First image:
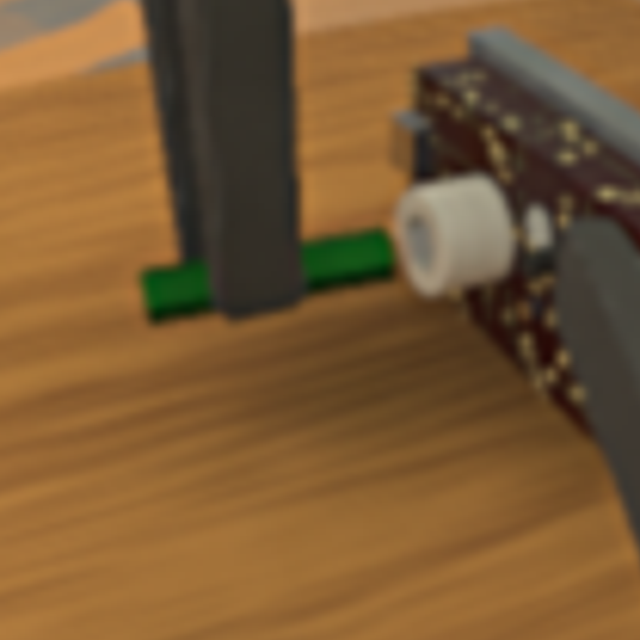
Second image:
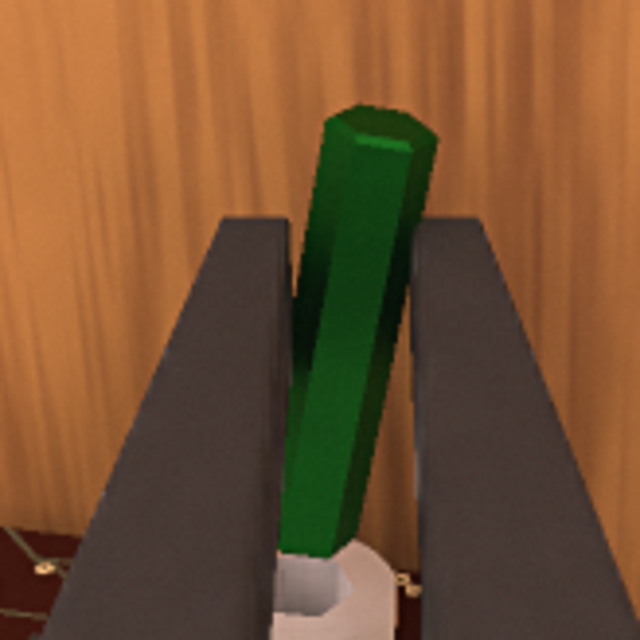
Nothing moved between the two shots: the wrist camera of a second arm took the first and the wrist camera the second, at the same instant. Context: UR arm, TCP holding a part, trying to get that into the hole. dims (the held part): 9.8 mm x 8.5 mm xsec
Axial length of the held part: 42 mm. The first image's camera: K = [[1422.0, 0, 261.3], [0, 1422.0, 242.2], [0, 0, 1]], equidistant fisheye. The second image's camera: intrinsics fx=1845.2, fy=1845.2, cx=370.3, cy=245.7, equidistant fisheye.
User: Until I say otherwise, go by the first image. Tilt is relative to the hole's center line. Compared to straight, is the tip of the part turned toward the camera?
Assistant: Yes

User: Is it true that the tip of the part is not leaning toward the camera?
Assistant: No

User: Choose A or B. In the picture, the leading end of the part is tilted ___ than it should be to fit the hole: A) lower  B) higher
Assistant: A

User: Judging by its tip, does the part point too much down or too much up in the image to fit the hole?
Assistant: down

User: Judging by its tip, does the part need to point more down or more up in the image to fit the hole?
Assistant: up

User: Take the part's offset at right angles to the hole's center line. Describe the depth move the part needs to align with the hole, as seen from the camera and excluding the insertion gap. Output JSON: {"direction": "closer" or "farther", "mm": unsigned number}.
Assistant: {"direction": "closer", "mm": 1}
